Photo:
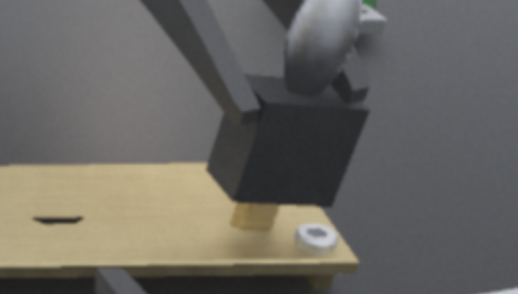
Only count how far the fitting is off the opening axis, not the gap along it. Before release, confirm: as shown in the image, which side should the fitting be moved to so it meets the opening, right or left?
Left
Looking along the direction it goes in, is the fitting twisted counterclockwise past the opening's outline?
Yes.
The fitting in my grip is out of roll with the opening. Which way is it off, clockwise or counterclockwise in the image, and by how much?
Counterclockwise, by 9°.
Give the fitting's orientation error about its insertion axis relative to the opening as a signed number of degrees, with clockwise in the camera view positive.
-9°
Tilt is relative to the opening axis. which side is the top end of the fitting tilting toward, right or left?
right
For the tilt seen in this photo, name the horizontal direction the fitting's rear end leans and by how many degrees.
Right, 9°
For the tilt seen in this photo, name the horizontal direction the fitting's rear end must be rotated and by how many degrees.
Left, 9°
